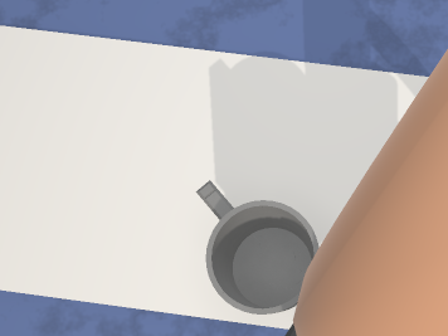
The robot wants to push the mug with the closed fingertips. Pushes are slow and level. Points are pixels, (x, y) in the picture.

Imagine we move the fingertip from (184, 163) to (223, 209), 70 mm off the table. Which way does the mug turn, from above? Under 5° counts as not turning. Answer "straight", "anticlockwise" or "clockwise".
straight
